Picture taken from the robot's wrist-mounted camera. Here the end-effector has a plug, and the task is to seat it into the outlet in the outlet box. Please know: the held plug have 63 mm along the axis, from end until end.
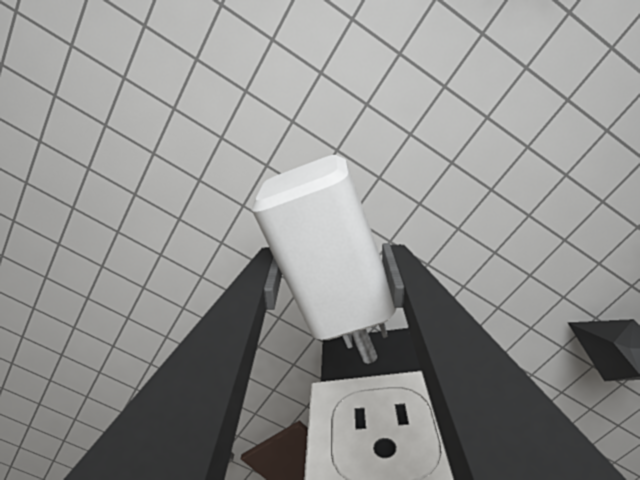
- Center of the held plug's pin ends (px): (368, 347)
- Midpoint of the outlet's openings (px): (382, 430)
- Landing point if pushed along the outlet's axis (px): (372, 371)
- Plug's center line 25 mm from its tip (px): (344, 287)
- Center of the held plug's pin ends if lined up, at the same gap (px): (378, 403)
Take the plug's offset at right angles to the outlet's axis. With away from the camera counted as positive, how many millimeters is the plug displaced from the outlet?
24 mm
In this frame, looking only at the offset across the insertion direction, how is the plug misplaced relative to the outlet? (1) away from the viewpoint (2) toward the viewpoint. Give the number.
1
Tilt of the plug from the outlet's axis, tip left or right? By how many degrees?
11 degrees right
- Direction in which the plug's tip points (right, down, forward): [0.36, 0.85, 0.38]
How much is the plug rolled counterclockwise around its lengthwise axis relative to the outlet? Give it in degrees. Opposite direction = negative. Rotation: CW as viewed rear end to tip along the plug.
1
